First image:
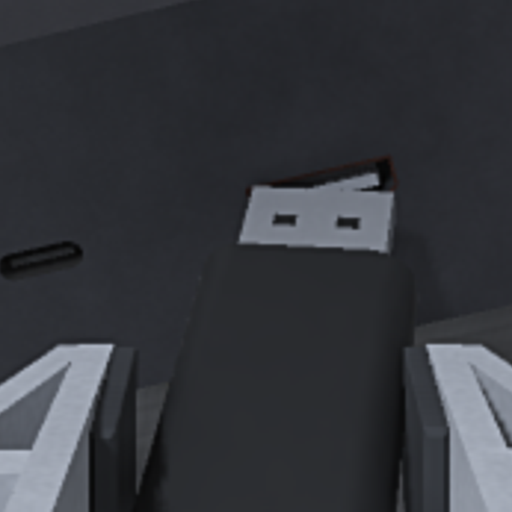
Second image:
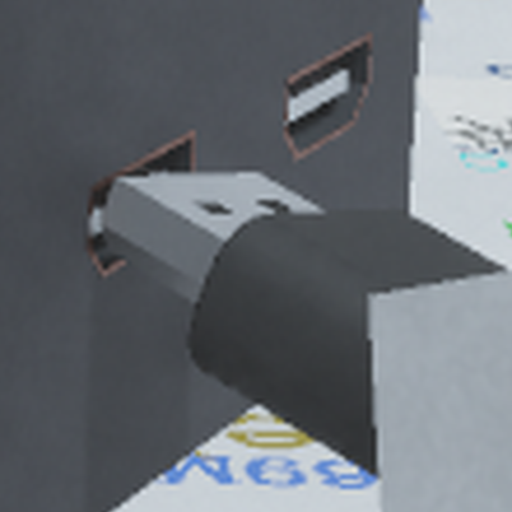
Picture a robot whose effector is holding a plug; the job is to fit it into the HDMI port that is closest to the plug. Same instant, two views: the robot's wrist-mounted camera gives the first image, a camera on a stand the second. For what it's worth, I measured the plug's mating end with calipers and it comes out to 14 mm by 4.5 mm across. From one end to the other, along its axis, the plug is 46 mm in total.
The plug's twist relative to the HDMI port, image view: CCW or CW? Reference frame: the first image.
CW

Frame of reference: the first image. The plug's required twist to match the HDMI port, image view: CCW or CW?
CCW

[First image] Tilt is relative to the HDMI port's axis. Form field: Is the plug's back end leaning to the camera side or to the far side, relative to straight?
The back end leans 16° to the far side.

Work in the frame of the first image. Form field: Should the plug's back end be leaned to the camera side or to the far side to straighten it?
The back end should be leaned 16° to the camera side.

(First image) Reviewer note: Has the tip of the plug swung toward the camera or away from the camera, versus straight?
The tip has swung 16° toward the camera.

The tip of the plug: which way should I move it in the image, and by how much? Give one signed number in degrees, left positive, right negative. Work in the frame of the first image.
12°
